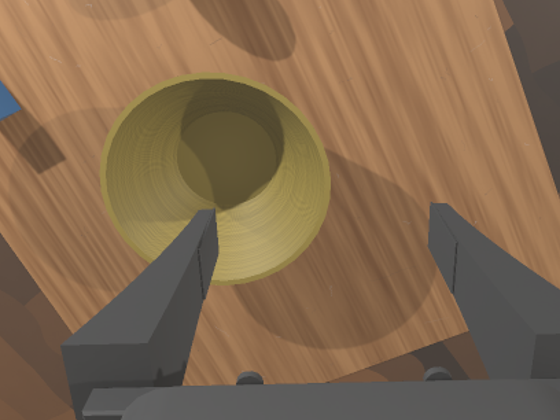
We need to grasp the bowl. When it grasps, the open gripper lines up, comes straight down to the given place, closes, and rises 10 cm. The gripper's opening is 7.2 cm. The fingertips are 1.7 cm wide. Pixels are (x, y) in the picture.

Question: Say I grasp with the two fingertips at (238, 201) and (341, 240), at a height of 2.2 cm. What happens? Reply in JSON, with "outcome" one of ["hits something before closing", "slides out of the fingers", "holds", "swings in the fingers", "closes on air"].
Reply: {"outcome": "swings in the fingers"}
